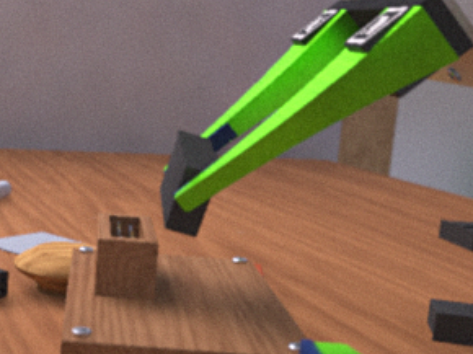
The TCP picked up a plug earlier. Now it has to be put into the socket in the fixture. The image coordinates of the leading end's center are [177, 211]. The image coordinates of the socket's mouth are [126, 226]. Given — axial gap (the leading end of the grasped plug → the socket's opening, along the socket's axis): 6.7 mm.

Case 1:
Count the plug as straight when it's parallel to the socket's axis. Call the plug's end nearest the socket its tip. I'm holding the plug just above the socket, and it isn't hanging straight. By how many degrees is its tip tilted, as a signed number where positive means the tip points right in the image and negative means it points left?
-13.5°
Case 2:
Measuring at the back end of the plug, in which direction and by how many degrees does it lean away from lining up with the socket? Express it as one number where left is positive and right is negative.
-13.5°
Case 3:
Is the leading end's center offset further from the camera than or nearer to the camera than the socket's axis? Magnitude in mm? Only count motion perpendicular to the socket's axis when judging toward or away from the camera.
Unclear from this view: somewhere between 7 mm nearer and 5 mm further. I'd look again from closer, or from another side.
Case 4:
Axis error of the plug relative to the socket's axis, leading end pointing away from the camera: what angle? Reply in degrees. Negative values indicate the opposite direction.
10.9
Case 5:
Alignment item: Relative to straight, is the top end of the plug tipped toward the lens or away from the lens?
The top end is tipped 10.9° toward the lens.
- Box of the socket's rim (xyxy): [109, 215, 145, 239]
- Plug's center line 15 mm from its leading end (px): [191, 171]
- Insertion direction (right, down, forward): [-0.06, 0.98, 0.17]
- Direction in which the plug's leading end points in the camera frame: [-0.27, 0.89, 0.36]
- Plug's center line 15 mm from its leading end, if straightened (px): [180, 167]
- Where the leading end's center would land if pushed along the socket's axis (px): [175, 231]
